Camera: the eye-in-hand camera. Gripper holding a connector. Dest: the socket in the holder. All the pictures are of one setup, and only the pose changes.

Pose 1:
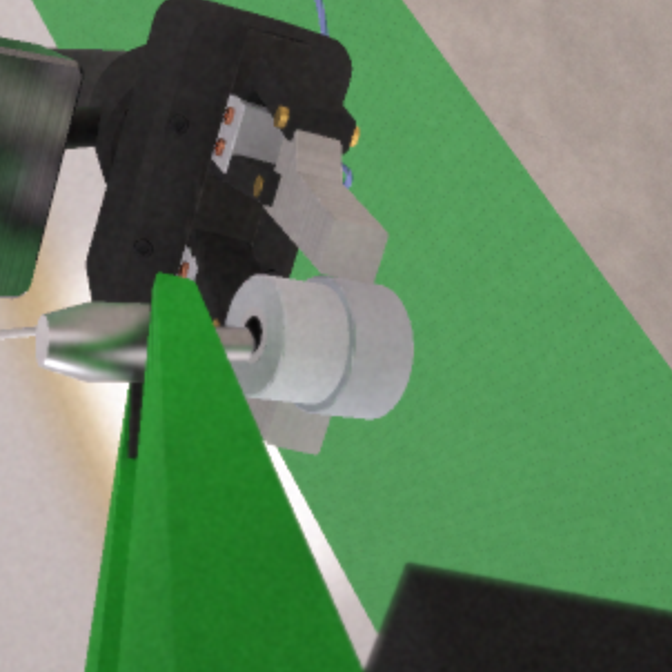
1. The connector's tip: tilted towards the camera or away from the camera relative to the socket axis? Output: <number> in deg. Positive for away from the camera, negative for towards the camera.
-4
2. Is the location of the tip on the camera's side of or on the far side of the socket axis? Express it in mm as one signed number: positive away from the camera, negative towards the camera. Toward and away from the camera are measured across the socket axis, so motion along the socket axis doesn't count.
-3.2
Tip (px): (249,344)
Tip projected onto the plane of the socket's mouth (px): (261,346)

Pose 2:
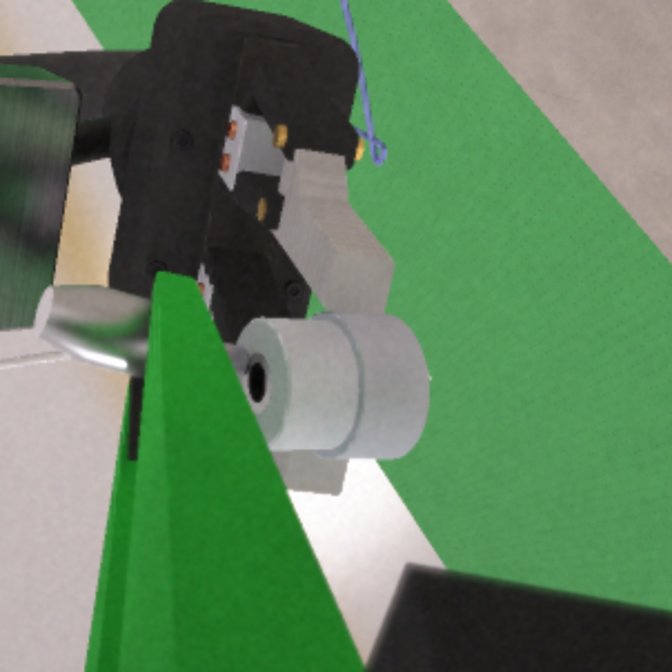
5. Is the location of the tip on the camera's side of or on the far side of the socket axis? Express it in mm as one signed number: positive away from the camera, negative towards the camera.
3.4
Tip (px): (244,365)
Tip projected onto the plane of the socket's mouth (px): (247,365)

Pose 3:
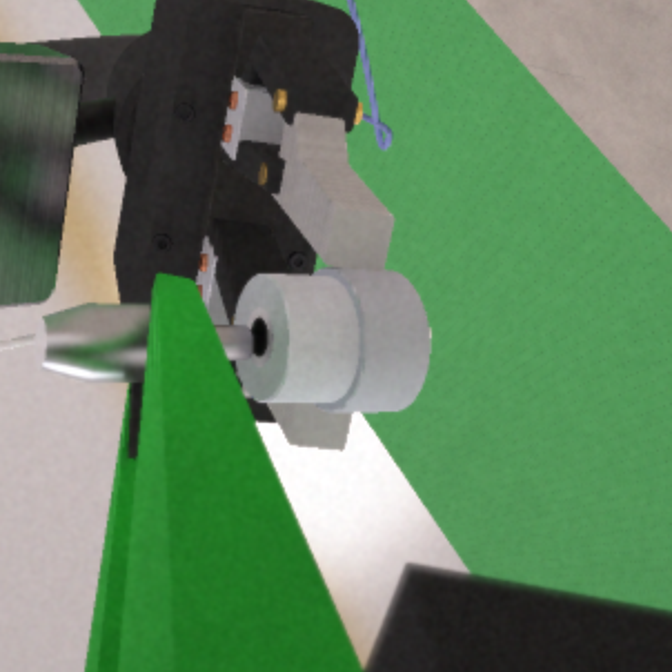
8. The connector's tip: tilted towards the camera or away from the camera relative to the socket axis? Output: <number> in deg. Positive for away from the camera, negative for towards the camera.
-2
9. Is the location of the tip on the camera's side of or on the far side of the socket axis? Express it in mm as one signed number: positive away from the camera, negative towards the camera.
2.8
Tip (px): (250,342)
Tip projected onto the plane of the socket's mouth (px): (251,342)

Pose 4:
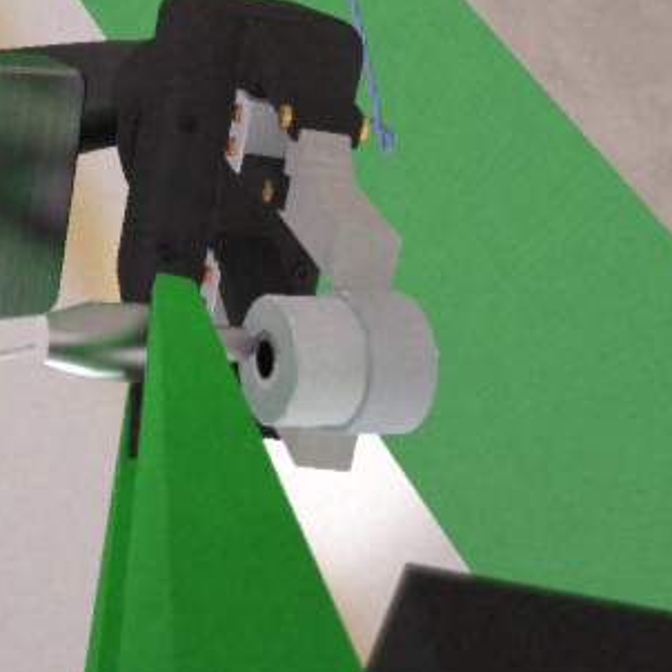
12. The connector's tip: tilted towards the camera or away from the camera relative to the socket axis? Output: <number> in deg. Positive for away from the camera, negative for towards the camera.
0
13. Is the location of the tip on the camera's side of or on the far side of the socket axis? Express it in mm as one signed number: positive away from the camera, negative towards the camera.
3.7
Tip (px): (249,344)
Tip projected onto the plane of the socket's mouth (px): (254,344)

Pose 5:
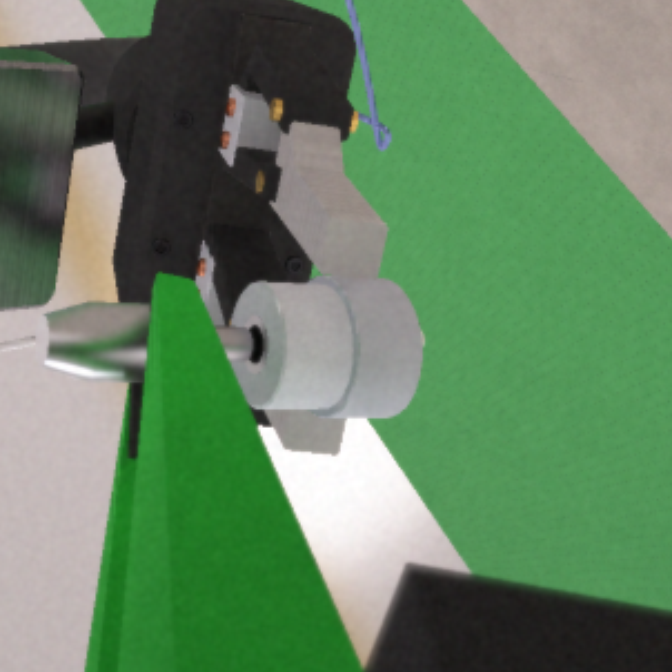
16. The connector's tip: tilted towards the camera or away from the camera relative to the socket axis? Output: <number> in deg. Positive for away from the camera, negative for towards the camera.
0
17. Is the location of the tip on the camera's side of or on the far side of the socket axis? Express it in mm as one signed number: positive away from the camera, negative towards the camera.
0.0
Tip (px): (249,344)
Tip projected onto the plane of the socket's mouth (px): (255,344)

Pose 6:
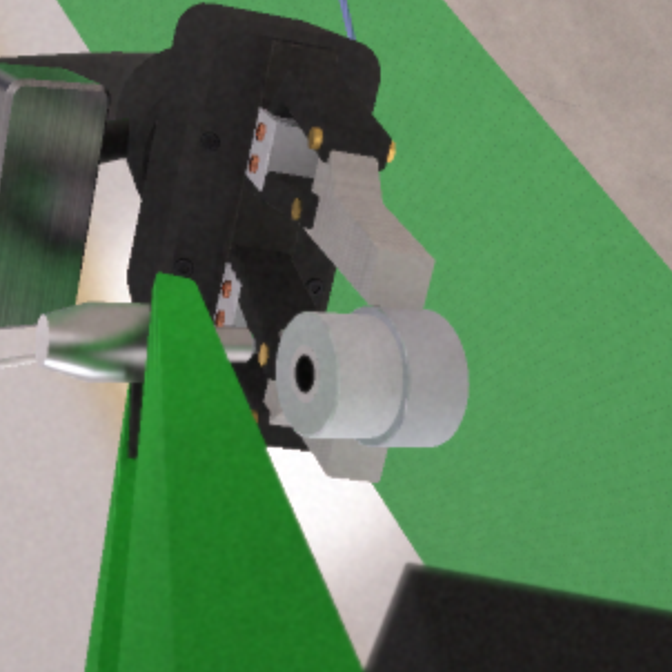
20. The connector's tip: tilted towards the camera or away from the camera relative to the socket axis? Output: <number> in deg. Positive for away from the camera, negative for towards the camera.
-2
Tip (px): (249,344)
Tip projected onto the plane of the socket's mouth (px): (305,346)

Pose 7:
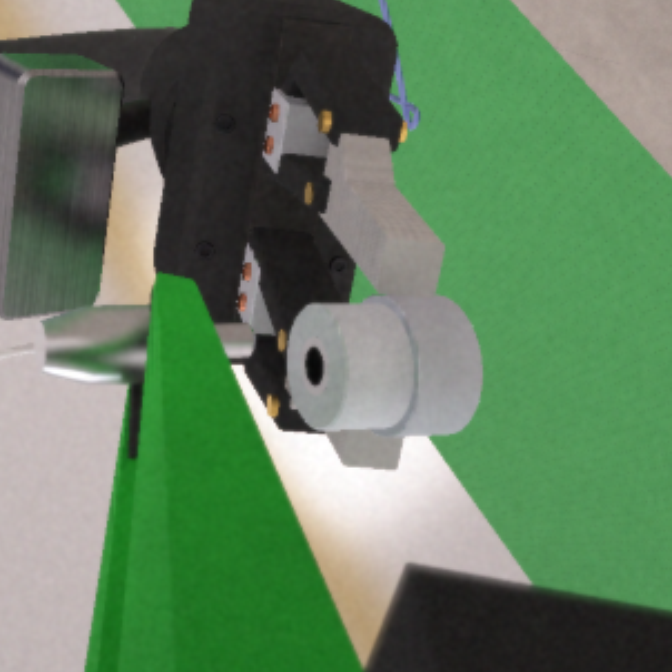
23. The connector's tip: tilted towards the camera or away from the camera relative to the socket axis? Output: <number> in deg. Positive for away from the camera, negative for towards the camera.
-1
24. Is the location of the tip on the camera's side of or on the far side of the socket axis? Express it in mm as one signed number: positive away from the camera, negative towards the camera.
1.1
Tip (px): (250,339)
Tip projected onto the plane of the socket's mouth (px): (310,338)

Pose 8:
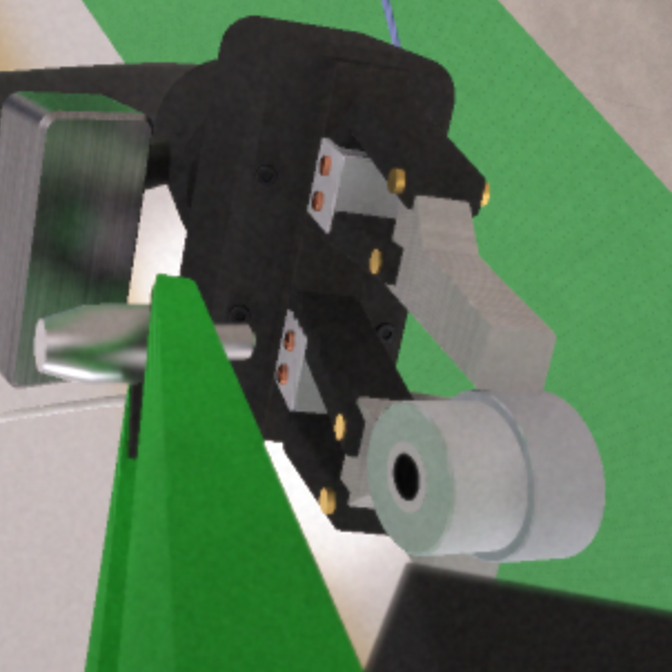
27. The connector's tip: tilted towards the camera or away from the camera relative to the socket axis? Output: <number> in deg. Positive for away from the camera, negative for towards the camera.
-2
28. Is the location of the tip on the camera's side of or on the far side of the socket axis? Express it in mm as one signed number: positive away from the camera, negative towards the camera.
23.9
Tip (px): (250,340)
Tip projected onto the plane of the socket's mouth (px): (311,342)
